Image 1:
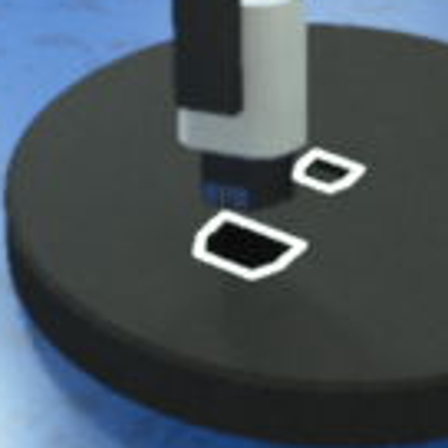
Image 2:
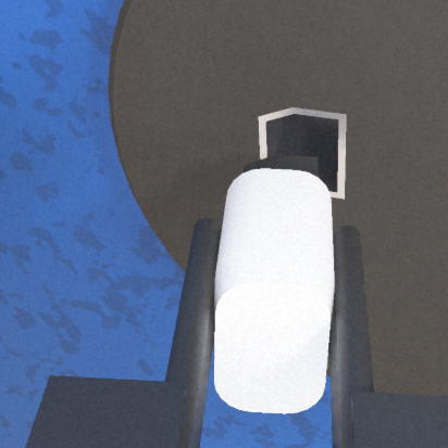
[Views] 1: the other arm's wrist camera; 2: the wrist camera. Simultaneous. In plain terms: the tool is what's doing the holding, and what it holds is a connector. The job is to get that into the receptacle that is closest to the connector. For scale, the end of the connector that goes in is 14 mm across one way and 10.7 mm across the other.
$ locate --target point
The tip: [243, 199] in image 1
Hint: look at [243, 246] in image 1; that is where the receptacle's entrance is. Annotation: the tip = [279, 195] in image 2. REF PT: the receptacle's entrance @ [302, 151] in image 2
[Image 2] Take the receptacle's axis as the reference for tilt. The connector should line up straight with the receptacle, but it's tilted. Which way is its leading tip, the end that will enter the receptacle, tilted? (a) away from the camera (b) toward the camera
a
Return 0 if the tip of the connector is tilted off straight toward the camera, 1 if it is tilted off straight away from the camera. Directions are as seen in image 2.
1
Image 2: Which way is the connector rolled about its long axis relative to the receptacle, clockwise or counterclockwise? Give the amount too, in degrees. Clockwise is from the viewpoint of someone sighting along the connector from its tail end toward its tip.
2° clockwise
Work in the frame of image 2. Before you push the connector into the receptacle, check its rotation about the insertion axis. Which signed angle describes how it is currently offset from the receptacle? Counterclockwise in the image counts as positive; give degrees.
-2°
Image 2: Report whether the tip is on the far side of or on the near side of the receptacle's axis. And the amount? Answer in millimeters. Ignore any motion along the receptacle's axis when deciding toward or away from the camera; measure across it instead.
0.3 mm to the far side
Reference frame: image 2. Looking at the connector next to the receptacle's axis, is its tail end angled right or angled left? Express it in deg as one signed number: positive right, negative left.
9
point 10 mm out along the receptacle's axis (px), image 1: [246, 200]
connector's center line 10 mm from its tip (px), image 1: [242, 143]
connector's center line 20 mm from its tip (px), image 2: [275, 273]
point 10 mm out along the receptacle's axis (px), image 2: [287, 193]
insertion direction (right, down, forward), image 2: [0.25, -0.60, 0.76]
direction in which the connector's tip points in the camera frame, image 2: [0.03, -0.44, 0.90]
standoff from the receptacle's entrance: 10.8 mm
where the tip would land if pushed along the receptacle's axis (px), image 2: [295, 150]
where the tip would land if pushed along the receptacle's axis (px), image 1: [240, 249]
